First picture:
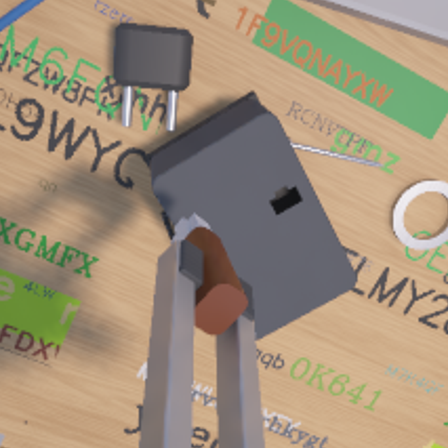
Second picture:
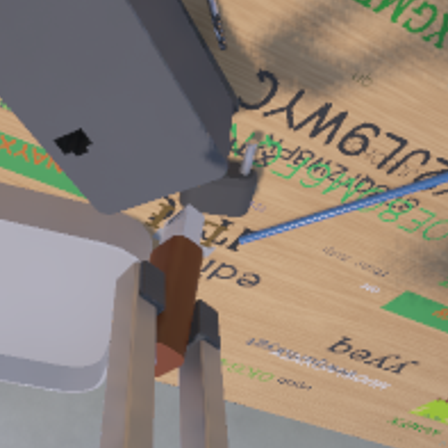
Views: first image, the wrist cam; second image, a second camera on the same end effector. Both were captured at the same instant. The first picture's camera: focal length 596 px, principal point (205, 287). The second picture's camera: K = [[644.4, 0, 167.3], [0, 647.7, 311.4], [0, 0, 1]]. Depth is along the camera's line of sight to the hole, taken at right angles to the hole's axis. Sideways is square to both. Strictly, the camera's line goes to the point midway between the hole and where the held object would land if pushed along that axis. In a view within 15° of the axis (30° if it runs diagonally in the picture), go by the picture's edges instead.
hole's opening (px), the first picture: (286, 200)
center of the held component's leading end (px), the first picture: (190, 230)
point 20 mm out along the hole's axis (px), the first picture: (298, 217)
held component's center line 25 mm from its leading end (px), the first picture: (201, 262)
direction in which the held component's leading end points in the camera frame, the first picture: [-0.17, -0.48, 0.86]
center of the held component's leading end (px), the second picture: (184, 218)
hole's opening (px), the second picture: (72, 142)
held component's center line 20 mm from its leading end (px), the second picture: (174, 265)
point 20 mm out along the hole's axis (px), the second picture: (60, 182)
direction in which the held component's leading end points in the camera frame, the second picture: [0.17, -0.77, 0.62]
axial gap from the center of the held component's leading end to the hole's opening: 31 mm
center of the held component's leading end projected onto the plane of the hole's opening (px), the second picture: (193, 152)
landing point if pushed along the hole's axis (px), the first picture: (183, 203)

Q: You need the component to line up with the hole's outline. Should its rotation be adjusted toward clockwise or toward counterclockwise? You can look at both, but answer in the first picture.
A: It should be adjusted toward clockwise.

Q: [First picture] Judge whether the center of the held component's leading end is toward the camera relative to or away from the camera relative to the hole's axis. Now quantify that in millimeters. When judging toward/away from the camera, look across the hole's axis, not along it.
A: 19 mm toward

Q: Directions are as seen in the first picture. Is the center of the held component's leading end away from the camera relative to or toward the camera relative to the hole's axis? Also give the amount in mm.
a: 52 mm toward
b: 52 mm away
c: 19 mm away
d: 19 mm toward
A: d

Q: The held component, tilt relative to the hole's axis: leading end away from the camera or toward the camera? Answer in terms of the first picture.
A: toward

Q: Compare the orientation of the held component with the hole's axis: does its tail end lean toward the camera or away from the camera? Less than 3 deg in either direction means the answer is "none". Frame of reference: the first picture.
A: away

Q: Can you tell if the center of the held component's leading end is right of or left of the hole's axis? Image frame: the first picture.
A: left

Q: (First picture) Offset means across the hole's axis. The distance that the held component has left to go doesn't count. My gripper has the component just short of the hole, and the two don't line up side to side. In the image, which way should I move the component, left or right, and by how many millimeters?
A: Right, 37 mm
